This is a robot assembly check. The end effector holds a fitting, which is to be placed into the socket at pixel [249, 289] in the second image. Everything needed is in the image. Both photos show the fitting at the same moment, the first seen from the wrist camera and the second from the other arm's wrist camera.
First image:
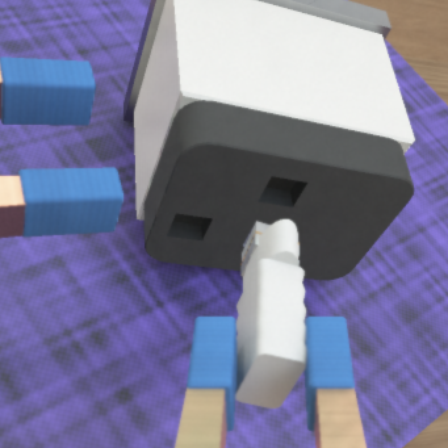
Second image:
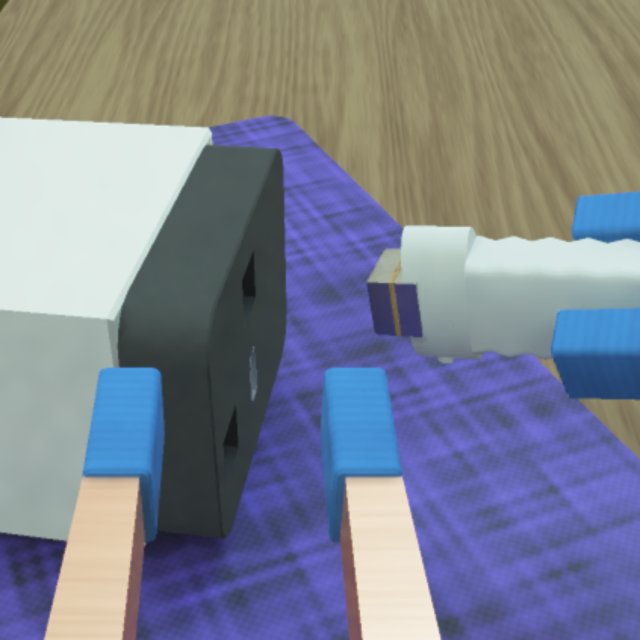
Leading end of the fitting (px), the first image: [269, 241]
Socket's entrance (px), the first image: [282, 192]
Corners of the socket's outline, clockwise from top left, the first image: [271, 176], [308, 182], [292, 207], [257, 201]
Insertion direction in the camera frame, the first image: [-0.12, -0.85, 0.52]
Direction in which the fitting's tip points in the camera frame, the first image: [0.00, -0.72, 0.70]
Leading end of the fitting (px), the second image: [379, 291]
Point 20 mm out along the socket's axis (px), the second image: [338, 296]
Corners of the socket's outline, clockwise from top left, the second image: [253, 249], [255, 296], [244, 329], [241, 280]
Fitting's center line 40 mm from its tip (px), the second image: [585, 300]
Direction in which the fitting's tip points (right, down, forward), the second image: [-0.90, -0.06, 0.43]
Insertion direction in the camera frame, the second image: [-0.98, -0.09, 0.19]
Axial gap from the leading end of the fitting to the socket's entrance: 29.9 mm
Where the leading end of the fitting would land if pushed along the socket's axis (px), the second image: [235, 280]
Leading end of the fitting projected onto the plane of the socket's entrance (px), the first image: [258, 164]
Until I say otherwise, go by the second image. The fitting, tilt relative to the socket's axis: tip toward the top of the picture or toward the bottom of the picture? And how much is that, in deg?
Down, 2 degrees
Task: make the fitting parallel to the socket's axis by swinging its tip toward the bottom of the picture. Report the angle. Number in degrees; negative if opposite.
-2
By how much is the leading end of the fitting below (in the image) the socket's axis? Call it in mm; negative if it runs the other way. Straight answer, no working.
-1.7
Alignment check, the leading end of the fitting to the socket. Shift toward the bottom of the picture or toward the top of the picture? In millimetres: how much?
Down, 1.7 mm
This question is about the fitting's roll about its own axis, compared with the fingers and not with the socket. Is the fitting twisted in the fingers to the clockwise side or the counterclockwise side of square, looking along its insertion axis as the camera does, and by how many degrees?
the clockwise side, 20 degrees
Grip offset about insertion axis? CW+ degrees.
+20°
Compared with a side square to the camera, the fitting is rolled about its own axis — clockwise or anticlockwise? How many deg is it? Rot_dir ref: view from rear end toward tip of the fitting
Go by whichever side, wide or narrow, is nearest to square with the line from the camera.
Anticlockwise, 34 degrees
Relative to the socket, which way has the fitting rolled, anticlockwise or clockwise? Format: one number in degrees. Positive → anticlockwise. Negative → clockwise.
1
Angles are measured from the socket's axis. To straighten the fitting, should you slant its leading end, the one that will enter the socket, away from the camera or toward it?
toward
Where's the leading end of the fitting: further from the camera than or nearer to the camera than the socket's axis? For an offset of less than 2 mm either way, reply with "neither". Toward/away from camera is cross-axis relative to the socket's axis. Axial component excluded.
Nearer
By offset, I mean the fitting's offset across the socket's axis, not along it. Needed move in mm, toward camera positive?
-16.4 mm
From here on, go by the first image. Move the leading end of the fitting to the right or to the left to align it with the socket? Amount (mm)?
Right, 6.3 mm
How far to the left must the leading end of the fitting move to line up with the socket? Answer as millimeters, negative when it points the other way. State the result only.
-6.3
